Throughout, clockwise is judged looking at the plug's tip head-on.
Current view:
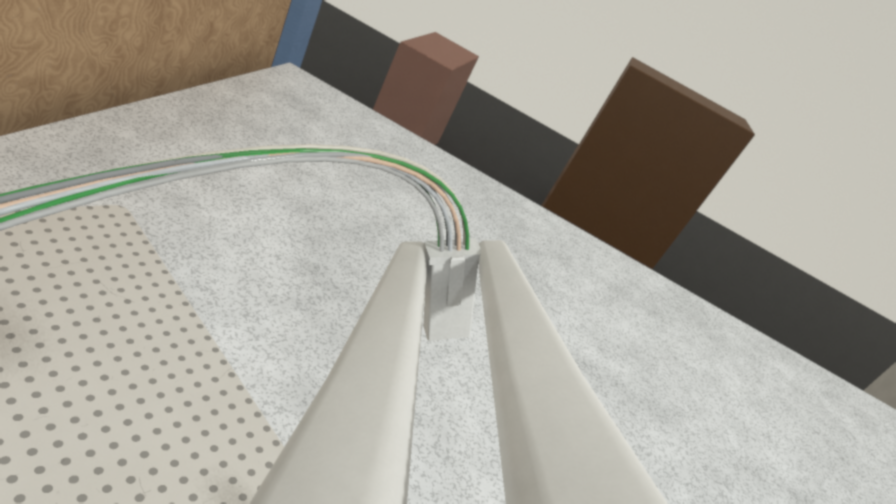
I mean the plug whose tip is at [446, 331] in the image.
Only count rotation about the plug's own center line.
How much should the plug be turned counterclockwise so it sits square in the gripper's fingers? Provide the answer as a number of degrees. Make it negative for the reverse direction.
13
